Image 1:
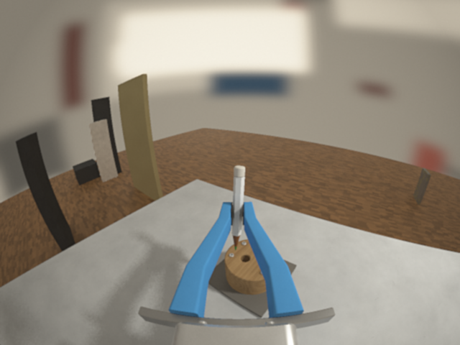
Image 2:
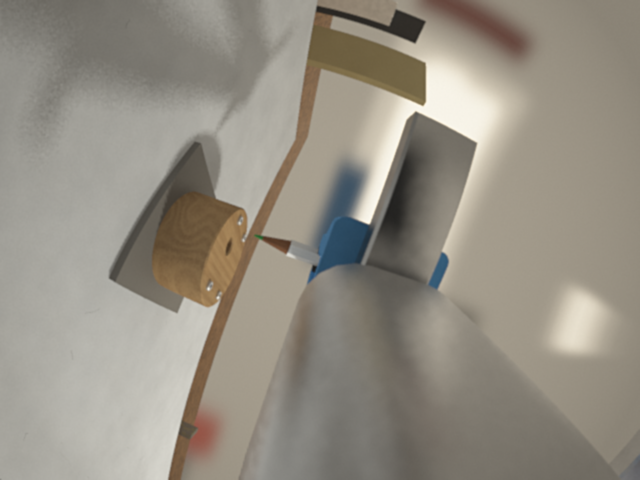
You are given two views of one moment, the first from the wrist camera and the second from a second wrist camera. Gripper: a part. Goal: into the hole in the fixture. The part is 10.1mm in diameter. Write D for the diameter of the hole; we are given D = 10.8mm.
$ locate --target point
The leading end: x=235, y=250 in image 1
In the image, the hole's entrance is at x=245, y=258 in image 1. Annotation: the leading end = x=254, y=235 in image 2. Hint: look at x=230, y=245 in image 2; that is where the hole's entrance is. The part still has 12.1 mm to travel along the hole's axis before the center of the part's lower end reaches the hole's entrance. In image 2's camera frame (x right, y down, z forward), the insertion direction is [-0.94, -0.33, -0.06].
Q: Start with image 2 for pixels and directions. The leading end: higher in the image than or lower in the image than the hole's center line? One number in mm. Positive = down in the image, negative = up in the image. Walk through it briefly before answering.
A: Leading end at x=254, y=235, hole at x=230, y=245
Gap along the axis ≈ 12.1 mm
Pushed straight in, it lands at x=235, y=228
Its miss has a component of 18.4 px up in the image
Scale that way ≈ 1.69 px/mm
Offset = 18.4 / 1.69 = 10.9 mm
Answer: -10.9
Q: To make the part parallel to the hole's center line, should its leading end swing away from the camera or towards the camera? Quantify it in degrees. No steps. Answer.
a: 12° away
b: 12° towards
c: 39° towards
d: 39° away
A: a
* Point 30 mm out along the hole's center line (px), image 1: x=245, y=240
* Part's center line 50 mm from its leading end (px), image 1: x=237, y=209
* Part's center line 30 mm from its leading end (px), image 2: x=301, y=252
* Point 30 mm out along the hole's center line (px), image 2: x=276, y=263
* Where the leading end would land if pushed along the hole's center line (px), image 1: x=235, y=256
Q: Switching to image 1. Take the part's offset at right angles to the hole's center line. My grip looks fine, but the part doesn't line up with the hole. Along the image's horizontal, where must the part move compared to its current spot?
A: To the right of it.
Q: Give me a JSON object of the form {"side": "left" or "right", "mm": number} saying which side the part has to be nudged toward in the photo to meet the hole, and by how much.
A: {"side": "right", "mm": 10.8}
